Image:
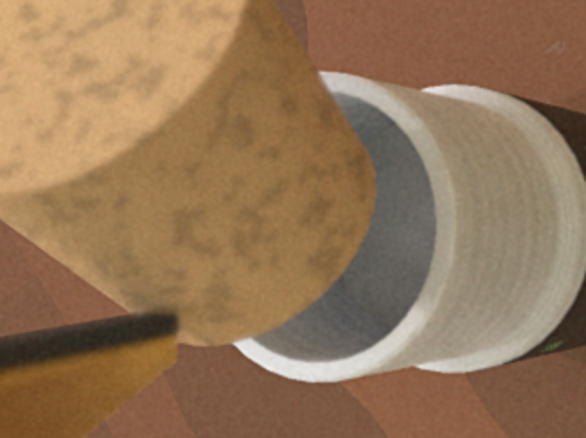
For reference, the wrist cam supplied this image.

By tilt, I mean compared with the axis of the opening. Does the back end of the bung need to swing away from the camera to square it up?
No

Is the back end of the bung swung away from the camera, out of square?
Yes

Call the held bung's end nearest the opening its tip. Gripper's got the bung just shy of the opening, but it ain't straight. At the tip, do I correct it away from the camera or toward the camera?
Away

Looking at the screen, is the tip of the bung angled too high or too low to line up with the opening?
Too low

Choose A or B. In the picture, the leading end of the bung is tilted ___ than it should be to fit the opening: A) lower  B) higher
A
